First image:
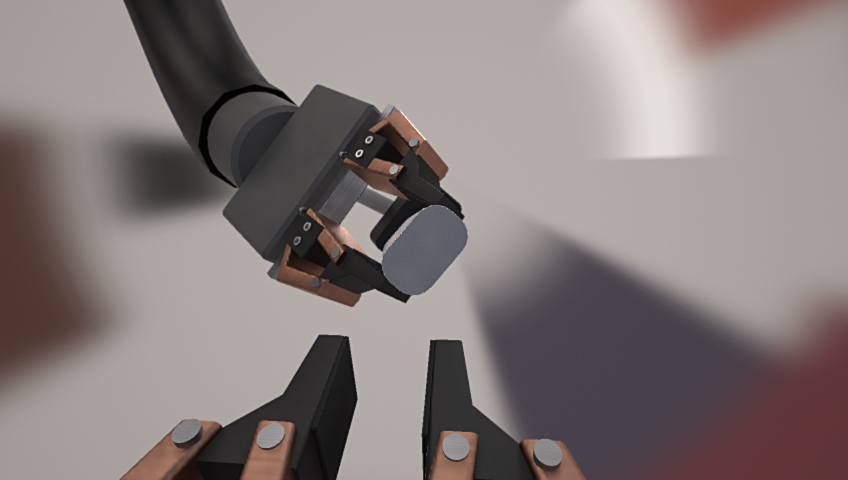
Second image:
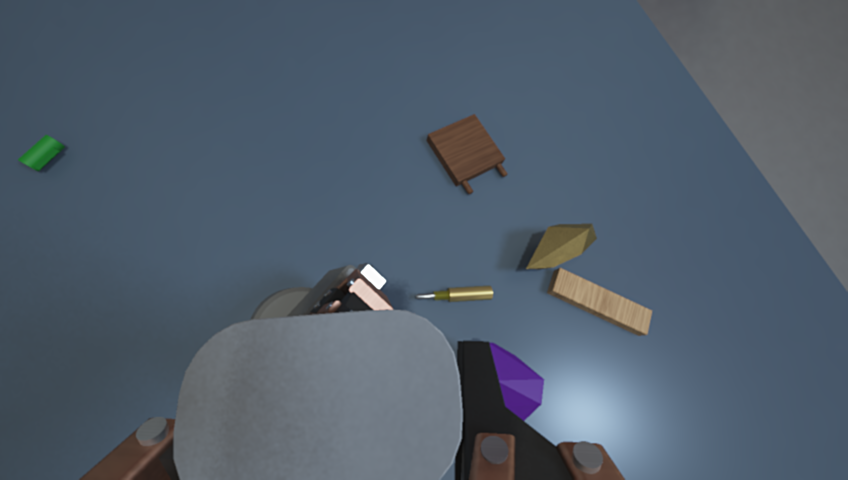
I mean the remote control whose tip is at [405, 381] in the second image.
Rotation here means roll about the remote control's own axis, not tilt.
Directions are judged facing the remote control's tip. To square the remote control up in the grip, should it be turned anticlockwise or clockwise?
anticlockwise

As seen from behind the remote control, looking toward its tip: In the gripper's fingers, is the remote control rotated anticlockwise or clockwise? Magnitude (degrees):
6 degrees anticlockwise

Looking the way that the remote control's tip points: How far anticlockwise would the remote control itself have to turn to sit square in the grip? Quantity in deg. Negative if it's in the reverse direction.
-6
